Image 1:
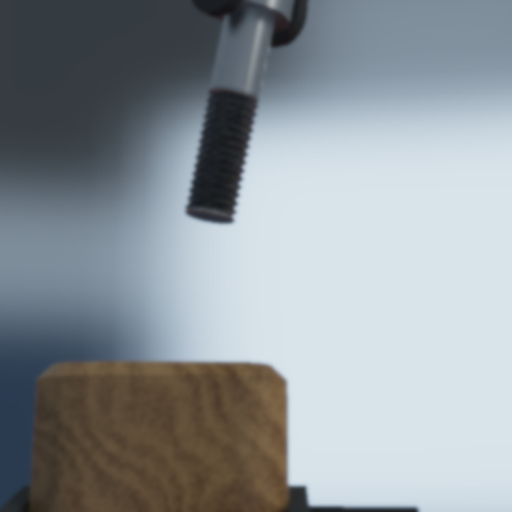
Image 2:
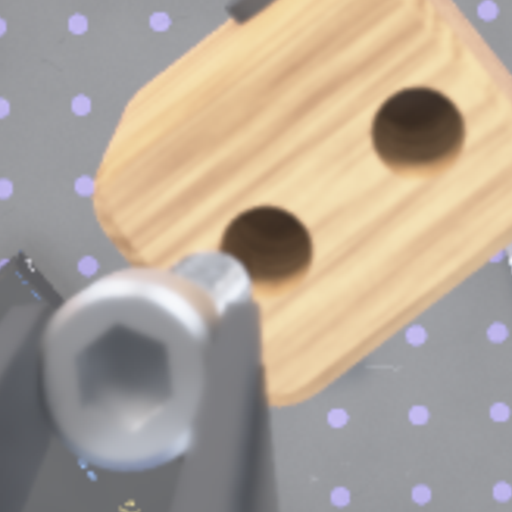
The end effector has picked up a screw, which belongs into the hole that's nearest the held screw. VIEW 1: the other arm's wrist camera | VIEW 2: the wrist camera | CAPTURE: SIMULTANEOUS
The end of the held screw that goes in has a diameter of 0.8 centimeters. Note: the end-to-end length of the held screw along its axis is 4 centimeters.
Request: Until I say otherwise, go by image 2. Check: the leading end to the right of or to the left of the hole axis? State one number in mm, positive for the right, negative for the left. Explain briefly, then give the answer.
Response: Leading end at (207, 296), hole at (266, 251)
Gap along the axis ≈ 24.9 mm
Pushed straight in, it lands at (223, 216)
Its miss has a component of 47.6 px to the left
Scale that way ≈ 10.41 px/mm
Offset = 47.6 / 10.41 = 4.6 mm
Answer: -4.6
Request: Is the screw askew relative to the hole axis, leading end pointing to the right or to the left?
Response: Right
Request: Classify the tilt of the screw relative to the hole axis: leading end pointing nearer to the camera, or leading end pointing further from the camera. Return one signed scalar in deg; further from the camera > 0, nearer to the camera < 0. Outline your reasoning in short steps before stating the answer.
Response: Leading end at (207, 296)
30 mm back along its center line: (149, 352)
If it were straight, that would be at (181, 427)
The difference has a component of 65.9 px nearer to the camera
At about 13.79 px/mm, that's 65.9 / 13.79 = 4.8 mm
Its tail end leans asin(4.8 / 30) = 9° that way, so its leading end points further from the camera
Answer: +9
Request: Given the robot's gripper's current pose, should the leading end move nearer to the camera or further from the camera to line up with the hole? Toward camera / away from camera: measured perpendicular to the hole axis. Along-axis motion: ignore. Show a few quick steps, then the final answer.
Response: Image 2: leading end at (207, 296), hole at (266, 251)
Image 1: leading end at (209, 218), hole at (169, 386)
Let g be the gap along the axis, d the offset away from image 2's camera, and s the offset to the right in image 2
s ≈ -4.6 mm
In image 2 it looks 4.3 mm out along the axis: 0.28 g + 0.96 d + 0.04 s = 4.3
In image 1 it looks 24.6 mm out along the axis: 0.99 g - 0.09 d + 0.07 s = 24.6
Solving: g = 24.9 mm, d = -2.6 mm
Answer: Further
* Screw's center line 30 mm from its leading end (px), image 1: (247, 30)
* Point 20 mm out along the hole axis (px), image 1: (173, 248)
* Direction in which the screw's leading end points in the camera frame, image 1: [-0.18, 0.96, -0.23]
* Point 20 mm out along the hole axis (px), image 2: (258, 317)
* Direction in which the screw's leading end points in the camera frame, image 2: [0.10, 0.10, 0.99]
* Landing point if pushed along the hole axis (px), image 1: (207, 387)
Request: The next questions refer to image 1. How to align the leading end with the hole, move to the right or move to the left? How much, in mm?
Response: Left, 5.3 mm
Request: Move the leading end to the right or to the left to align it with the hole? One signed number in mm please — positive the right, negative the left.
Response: -5.3
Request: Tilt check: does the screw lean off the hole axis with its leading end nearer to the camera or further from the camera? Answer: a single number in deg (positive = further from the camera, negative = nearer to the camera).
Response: +4
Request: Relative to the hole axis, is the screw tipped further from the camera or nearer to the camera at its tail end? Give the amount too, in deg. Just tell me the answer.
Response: Nearer, 4°
